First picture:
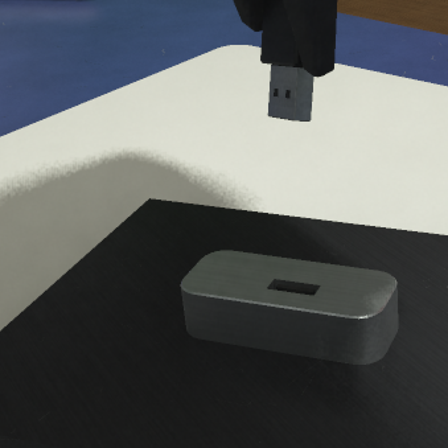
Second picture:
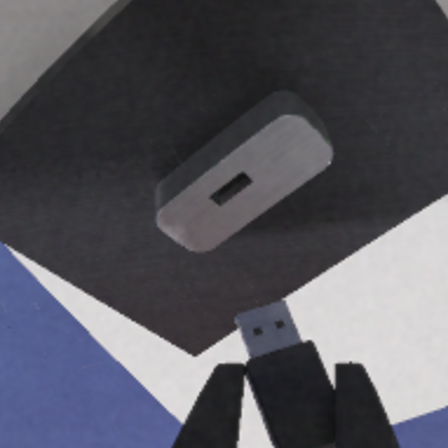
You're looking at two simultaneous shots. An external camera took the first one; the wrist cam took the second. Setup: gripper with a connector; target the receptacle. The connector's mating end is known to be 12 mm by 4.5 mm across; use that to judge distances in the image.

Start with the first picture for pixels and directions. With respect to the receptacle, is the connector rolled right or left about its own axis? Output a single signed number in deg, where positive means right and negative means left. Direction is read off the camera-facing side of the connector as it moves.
-37
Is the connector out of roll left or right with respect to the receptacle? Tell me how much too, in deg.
left, 37°
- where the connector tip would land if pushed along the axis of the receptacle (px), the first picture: (301, 277)
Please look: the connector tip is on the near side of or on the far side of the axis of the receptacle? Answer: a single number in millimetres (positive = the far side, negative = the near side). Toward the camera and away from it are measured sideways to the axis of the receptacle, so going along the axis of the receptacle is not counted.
4.1
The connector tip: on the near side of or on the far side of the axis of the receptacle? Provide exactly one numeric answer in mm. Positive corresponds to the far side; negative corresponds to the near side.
4.1
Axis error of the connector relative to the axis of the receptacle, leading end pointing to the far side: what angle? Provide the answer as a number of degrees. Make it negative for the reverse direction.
-19
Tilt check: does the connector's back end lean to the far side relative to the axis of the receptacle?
yes
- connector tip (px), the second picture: (260, 310)
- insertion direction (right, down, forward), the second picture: [-0.16, -0.79, 0.59]
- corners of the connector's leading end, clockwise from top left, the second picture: (235, 314), (285, 298), (284, 307), (235, 322)
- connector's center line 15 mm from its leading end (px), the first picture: (293, 52)
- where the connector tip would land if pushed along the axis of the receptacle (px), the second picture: (241, 198)
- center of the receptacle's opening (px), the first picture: (293, 287)
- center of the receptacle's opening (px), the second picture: (231, 189)
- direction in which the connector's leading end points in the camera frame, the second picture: [-0.36, -0.88, 0.32]
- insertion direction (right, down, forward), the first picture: [0.04, 0.89, 0.45]
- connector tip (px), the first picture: (288, 119)
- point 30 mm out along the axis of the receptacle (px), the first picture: (284, 174)
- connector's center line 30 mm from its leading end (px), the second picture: (307, 429)
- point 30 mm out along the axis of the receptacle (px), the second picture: (242, 265)
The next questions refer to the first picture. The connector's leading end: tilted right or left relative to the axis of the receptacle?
left
